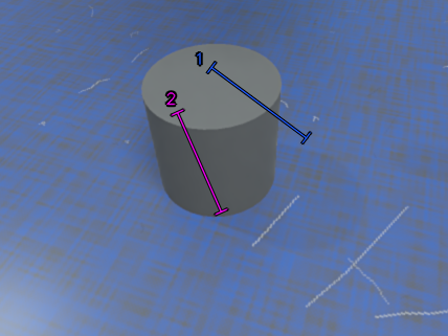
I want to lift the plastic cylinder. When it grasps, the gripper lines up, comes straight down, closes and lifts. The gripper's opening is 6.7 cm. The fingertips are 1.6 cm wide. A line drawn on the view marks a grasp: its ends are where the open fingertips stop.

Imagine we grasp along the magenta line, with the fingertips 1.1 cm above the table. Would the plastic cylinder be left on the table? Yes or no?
No
